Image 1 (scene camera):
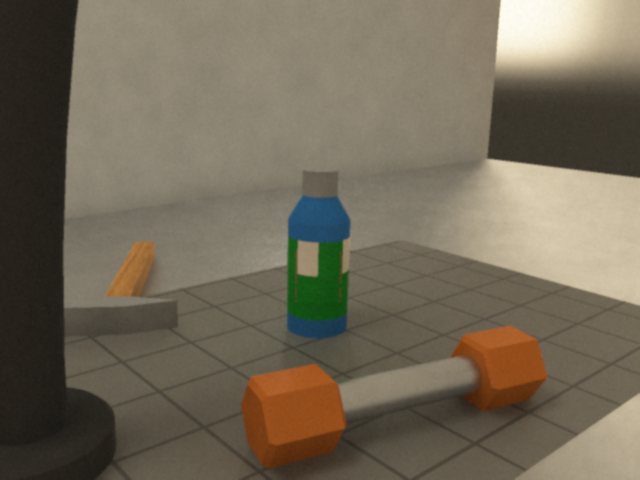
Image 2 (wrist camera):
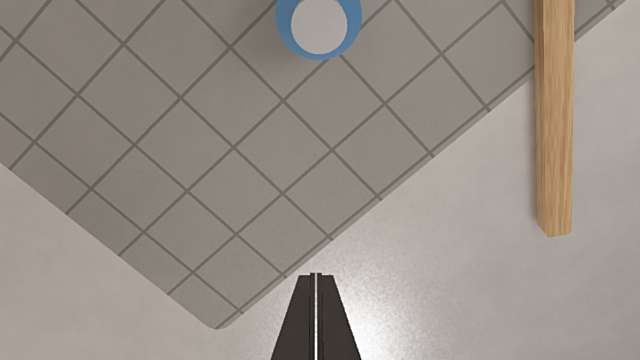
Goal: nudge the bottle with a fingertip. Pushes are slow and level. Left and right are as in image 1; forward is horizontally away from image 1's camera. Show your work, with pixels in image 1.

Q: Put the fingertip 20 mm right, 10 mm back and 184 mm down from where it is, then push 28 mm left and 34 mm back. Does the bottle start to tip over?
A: Center of mass: (318, 261)
Path: (348, 183) to (314, 190)
The push is 115 mm up, and the edge of the base is 25 mm past the center of mass.
Tipping takes table friction over about 0.2, and most tables have more.
Answer: Yes.
